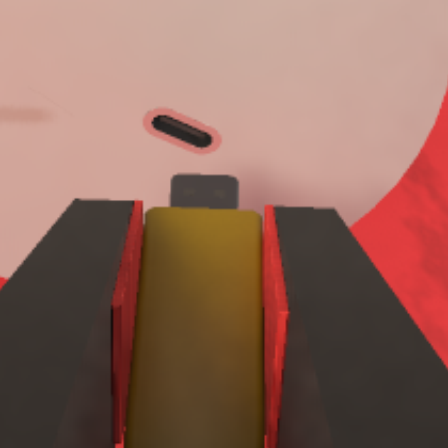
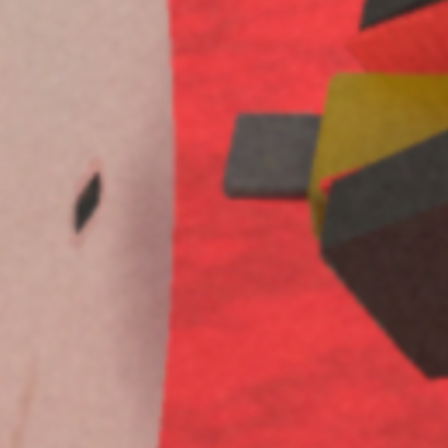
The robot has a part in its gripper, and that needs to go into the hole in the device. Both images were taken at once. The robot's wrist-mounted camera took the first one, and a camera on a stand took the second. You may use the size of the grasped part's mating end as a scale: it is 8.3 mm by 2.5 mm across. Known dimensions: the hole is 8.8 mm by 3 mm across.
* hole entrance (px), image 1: [182, 131]
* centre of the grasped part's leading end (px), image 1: [204, 180]
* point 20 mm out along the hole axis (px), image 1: [175, 247]
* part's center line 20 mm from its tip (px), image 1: [199, 312]
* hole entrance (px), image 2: [87, 202]
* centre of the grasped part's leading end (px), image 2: [231, 155]
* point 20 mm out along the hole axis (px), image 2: [346, 210]
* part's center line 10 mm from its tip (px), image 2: [362, 158]
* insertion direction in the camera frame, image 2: [-0.97, -0.04, 0.22]
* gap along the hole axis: 11.0 mm
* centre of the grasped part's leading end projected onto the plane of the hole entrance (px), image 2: [90, 151]
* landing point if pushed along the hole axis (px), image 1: [207, 119]
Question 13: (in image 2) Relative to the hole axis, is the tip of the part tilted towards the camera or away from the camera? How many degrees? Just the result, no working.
0°
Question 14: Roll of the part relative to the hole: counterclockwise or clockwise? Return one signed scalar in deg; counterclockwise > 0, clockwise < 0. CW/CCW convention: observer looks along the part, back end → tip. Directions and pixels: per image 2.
28
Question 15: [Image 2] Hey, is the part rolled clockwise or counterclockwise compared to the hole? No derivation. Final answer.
counterclockwise
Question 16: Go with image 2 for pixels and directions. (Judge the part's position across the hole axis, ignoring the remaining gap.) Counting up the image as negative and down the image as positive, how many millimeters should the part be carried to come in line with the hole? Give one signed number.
+3.9 mm
